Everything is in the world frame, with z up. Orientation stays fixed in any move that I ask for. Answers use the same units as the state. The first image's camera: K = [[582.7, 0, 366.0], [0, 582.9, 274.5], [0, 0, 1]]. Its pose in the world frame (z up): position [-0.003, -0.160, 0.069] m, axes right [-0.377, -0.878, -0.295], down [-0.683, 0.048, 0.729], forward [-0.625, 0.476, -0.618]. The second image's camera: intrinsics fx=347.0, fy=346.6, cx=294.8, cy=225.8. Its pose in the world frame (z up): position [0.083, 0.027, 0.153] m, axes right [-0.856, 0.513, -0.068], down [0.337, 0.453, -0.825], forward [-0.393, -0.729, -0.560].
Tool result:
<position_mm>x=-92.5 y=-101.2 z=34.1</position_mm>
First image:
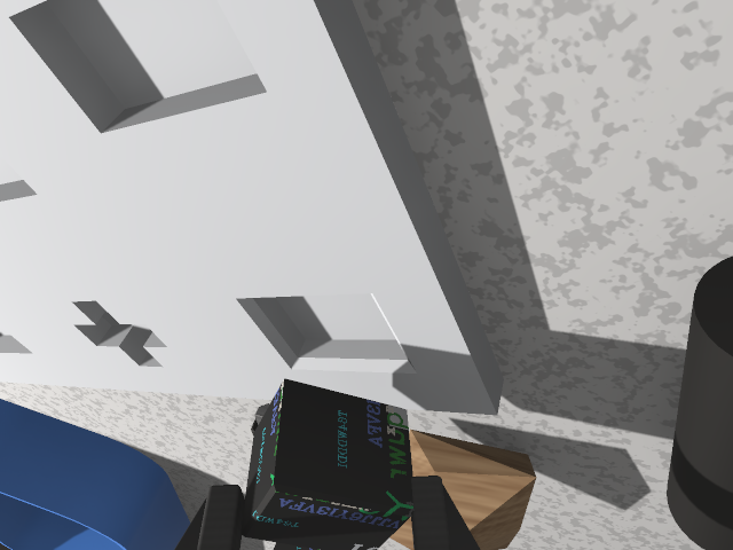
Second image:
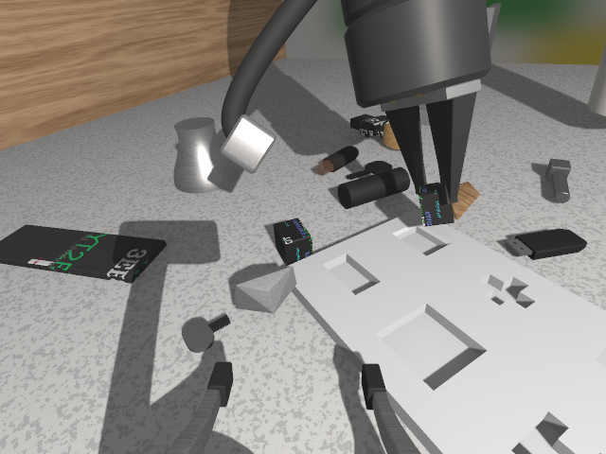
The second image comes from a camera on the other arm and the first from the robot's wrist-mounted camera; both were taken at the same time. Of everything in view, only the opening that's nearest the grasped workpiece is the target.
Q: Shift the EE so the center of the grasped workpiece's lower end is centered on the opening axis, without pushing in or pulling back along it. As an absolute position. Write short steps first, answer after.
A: Now at x=-92.5 y=-101.2 z=34.1
Move by x=12.1 y=-0.9 z=0.0
x: -92.5 + 12.1 = -80.4
y: -101.2 - 0.9 = -102.1
z: 34.1 + 0.0 = 34.1
=> x=-80.4 y=-102.1 z=34.1
